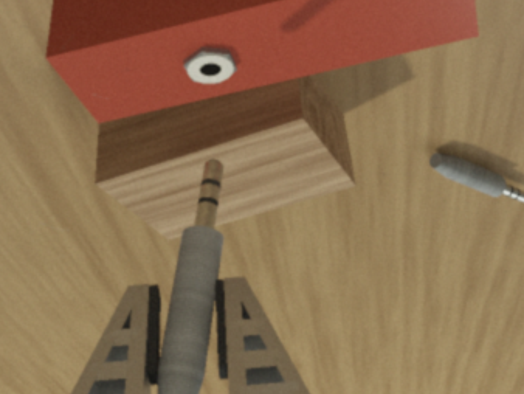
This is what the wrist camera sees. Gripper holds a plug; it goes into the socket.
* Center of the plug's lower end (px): (214, 162)
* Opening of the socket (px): (210, 69)
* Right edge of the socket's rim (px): (221, 68)
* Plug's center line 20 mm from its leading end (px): (197, 270)
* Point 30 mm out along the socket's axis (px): (217, 216)
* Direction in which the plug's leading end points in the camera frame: [0.11, -0.73, 0.68]
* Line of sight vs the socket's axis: 53°
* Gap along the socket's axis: 17 mm
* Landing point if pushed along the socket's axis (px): (210, 85)
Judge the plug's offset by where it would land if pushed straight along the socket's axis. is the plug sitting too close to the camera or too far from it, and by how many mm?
too far from the camera, 5 mm
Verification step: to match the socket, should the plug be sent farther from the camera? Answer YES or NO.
NO
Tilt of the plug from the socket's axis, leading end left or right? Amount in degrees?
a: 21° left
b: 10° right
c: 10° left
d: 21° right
b
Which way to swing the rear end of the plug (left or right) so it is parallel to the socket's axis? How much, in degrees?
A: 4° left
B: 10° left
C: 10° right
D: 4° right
C
